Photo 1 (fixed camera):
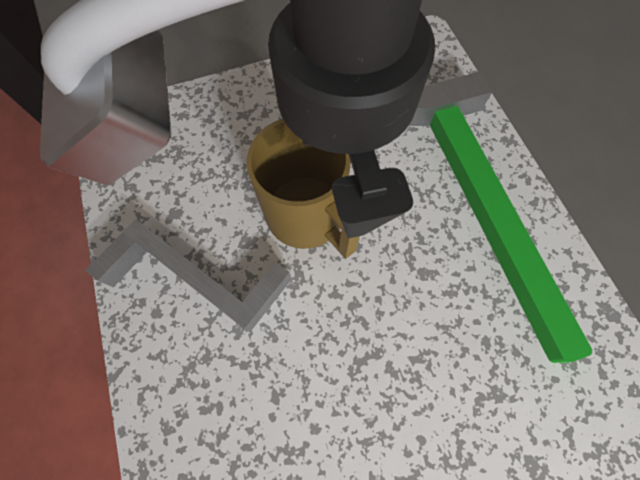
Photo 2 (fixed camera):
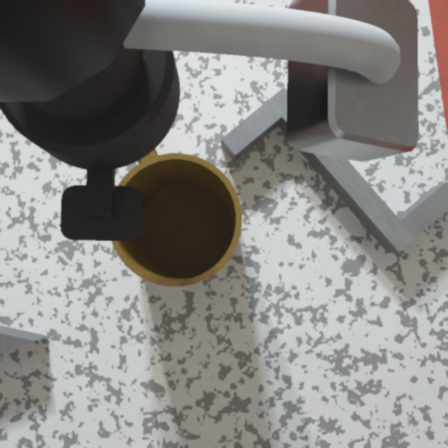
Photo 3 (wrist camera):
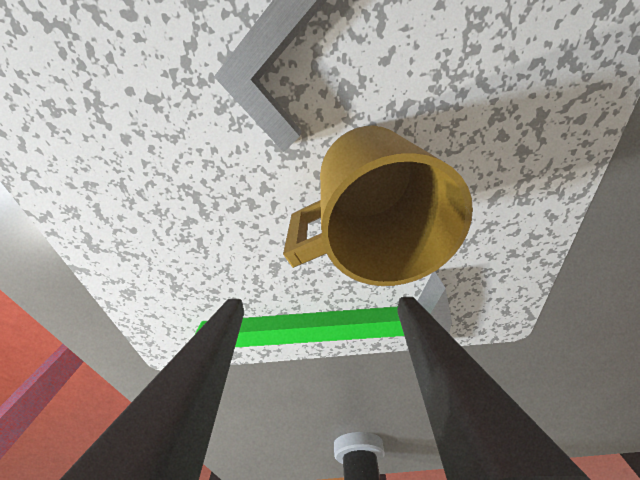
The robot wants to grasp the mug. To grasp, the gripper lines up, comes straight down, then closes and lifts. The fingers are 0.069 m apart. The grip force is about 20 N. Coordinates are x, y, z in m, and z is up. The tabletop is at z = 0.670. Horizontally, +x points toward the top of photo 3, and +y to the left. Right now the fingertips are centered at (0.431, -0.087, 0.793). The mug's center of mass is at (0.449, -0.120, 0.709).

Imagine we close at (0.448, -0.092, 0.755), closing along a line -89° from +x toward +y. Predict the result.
It's held firmly, and lifts cleanly.
